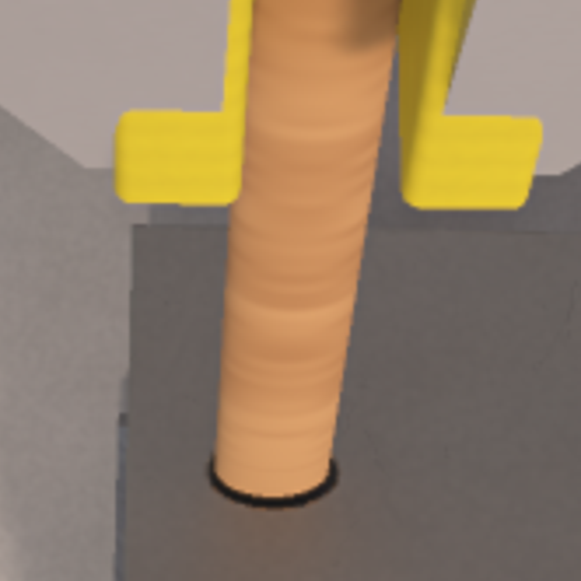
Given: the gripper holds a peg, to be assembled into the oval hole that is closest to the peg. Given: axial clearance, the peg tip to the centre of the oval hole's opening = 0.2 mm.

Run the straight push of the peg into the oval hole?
Yes. It's lined up and straight, so slide it straight in.

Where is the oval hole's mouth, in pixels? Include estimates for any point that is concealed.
(272, 470)

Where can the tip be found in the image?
(271, 467)

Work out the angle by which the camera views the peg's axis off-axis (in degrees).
19 degrees

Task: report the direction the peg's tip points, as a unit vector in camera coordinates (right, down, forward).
[-0.01, 0.45, 0.89]

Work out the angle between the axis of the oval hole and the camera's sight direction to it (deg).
19 degrees

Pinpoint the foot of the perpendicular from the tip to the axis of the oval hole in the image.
(272, 469)

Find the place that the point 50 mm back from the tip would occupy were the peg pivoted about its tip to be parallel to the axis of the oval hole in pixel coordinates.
(309, 149)

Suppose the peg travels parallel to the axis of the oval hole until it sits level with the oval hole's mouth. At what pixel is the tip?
(271, 467)
